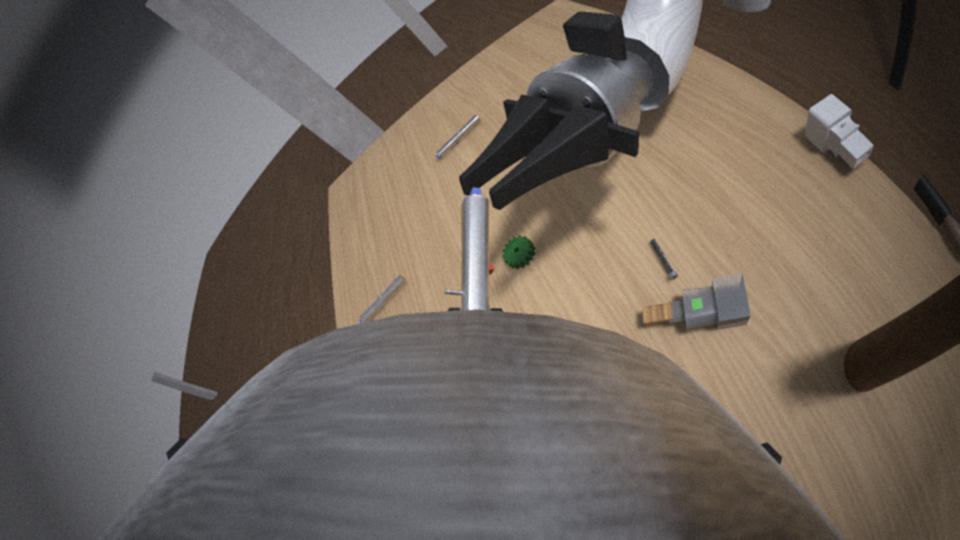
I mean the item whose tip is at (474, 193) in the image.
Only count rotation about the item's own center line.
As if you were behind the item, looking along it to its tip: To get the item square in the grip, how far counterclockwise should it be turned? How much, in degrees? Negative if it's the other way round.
14

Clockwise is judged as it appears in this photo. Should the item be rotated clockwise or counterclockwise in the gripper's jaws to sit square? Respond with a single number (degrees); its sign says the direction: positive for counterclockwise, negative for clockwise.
14
